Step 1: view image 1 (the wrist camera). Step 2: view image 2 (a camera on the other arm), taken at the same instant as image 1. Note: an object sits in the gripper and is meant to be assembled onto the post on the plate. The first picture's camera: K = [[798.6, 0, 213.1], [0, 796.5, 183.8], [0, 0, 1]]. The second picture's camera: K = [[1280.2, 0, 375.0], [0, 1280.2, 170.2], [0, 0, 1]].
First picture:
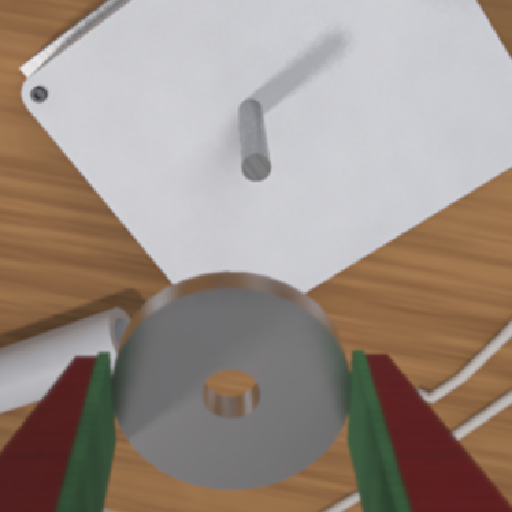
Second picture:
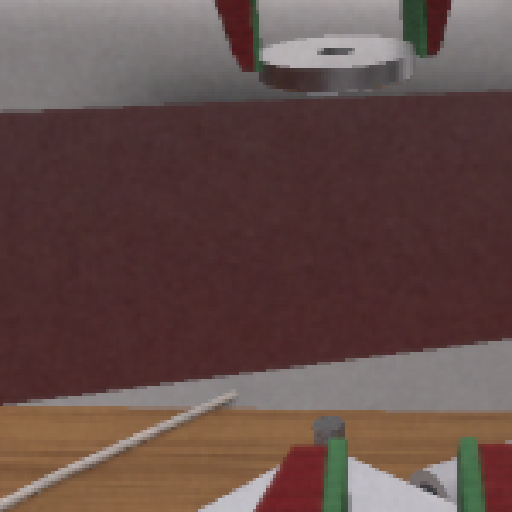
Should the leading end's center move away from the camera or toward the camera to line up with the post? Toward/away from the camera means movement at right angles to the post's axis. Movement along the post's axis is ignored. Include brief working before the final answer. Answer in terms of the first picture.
The first picture: leading end at (230, 372), post at (256, 167)
The second picture: leading end at (337, 74), post at (328, 423)
Let g be the gap along the axis, d the offset away from the first picture's camera, and s the offset to the right in the first picture
s ≈ -6.4 mm
In the first picture it looks 27.8 mm out along the axis: 0.34 g + 0.94 d + 0.05 s = 27.8
In the second picture it looks 69.3 mm out along the axis: 0.88 g + 0.46 d - 0.09 s = 69.3
Solving: g = 77.0 mm, d = 2.1 mm
Final answer: Toward
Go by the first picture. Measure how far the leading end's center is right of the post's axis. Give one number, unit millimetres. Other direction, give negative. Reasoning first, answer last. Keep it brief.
Leading end at (230, 372), post at (256, 167)
Gap along the axis ≈ 77.1 mm
Pushed straight on, it lands at (228, 177)
Its miss has a component of 28.2 px left
Scale that way ≈ 4.4 px/mm
Offset = 28.2 / 4.4 = 6.4 mm
Final answer: -6.4
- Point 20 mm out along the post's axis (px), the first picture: (259, 201)
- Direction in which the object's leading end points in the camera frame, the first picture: [0.01, -0.36, 0.93]
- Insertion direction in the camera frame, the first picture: [0.01, -0.36, 0.93]
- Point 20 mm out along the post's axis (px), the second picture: (323, 339)
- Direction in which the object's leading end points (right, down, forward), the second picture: [0.04, 0.95, 0.30]
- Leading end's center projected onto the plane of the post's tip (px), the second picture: (354, 414)
